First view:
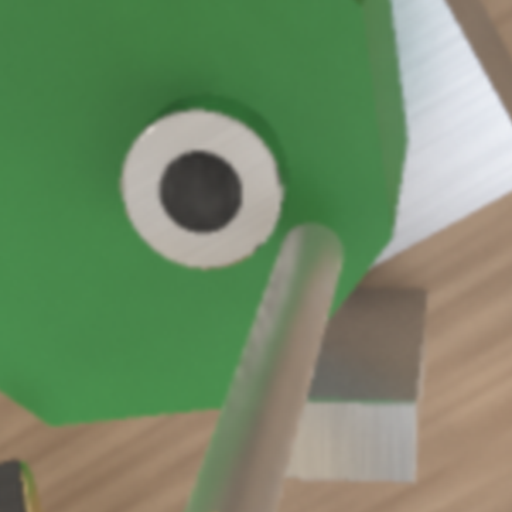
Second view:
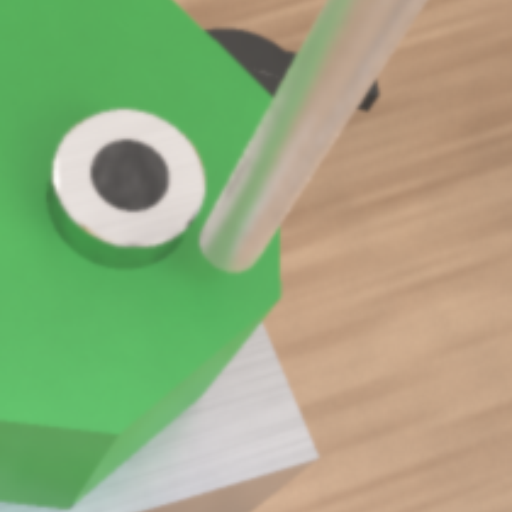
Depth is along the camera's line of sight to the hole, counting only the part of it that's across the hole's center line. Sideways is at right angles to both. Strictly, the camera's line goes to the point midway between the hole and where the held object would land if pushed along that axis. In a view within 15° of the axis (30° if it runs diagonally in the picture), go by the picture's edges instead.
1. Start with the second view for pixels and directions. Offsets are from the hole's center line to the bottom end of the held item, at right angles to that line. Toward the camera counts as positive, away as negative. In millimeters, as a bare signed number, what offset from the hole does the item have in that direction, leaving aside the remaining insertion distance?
3.4

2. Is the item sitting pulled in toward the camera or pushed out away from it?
Pulled in toward the camera, 3.4 mm.

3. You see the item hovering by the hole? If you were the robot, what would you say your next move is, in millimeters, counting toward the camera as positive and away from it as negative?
-3.4 mm

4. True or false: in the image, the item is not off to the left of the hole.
True

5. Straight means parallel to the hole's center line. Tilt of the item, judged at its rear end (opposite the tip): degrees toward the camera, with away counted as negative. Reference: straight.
-2°
